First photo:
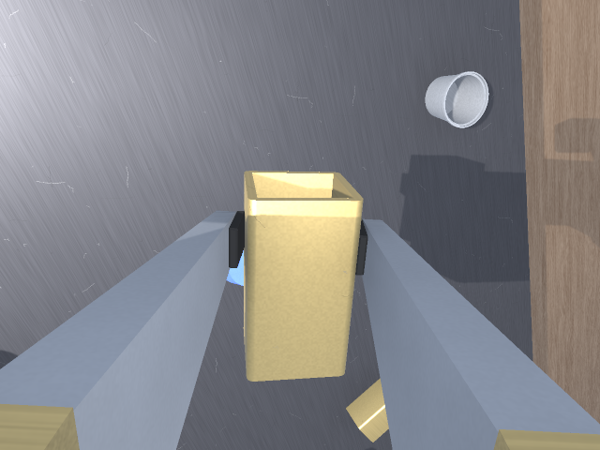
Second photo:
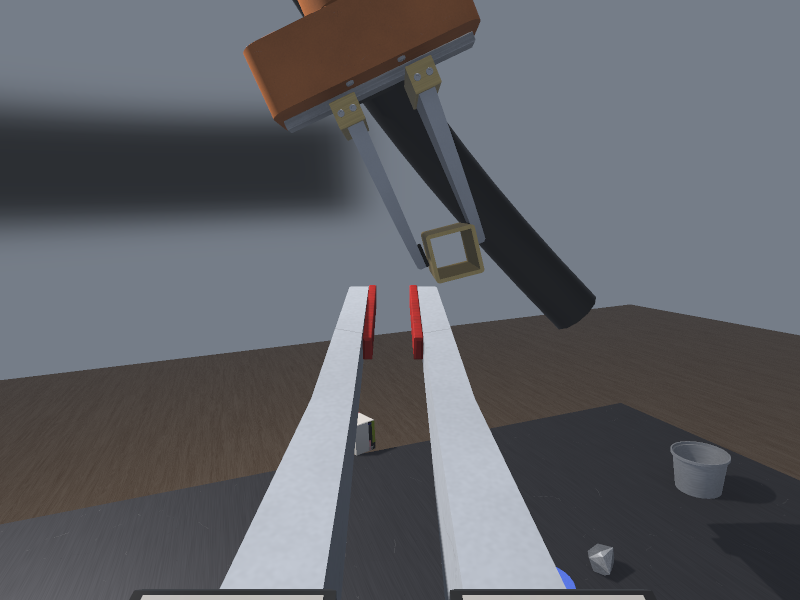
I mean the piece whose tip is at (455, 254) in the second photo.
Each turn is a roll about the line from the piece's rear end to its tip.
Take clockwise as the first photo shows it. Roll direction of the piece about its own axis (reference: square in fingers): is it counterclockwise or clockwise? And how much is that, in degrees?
10° counterclockwise
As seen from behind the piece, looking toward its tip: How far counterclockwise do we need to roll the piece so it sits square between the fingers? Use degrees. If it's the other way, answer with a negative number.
-10
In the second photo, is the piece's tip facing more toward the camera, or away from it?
Toward
